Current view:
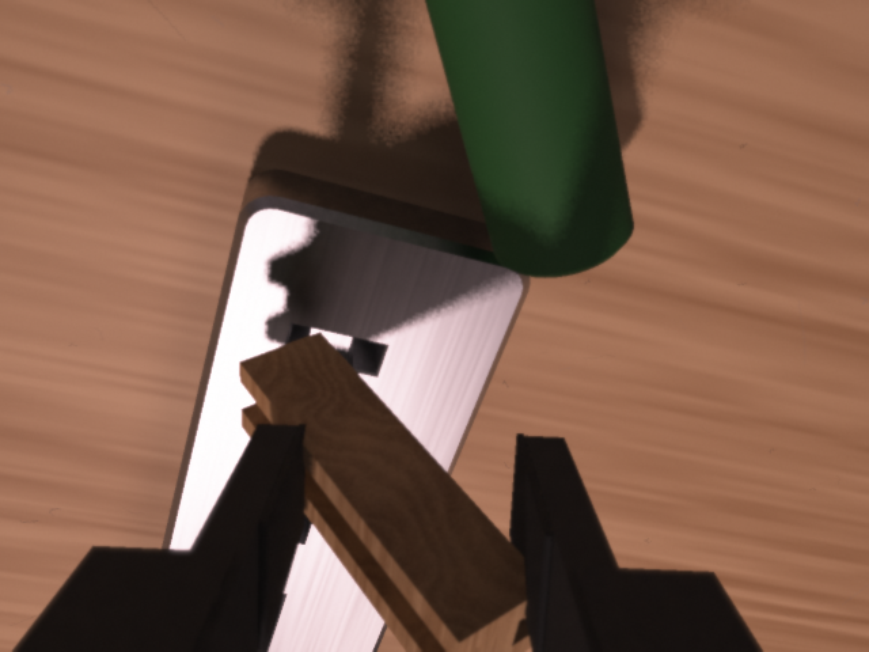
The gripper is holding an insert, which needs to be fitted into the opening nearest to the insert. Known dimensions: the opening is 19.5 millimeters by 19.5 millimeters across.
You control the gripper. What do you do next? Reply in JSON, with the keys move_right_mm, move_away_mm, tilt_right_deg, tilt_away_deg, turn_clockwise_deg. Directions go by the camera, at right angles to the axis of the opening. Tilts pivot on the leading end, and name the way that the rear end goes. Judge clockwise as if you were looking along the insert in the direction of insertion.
{"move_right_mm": 9.3, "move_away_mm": 6.6, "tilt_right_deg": -33, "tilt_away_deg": -7, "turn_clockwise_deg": 15}

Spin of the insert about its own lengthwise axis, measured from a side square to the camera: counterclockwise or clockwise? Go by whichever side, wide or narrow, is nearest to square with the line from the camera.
Clockwise

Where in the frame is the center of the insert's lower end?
(280, 379)

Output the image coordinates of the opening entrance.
(328, 374)

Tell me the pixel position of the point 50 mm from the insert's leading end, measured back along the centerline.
(433, 567)

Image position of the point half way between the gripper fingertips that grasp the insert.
(409, 479)

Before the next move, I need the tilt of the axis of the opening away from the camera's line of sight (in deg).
35°

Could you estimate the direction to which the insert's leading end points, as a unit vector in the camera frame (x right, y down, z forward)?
[-0.59, -0.55, 0.59]

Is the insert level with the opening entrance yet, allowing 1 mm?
No

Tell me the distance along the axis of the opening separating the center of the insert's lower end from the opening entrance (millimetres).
12.5 mm

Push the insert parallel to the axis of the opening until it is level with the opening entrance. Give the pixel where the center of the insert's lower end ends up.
(285, 344)

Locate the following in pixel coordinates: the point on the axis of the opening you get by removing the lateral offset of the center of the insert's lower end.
(326, 410)

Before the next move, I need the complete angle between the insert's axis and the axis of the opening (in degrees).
34°
